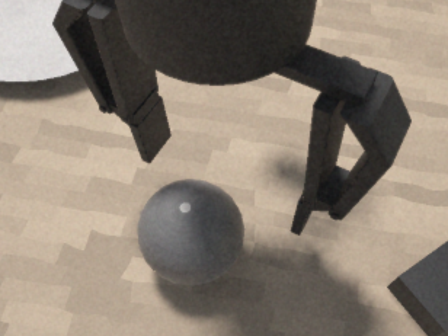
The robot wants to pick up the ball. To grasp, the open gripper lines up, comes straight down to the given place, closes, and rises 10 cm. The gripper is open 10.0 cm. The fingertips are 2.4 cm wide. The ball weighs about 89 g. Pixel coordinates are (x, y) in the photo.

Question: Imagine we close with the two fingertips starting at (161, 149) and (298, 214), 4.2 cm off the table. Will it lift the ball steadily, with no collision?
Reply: No
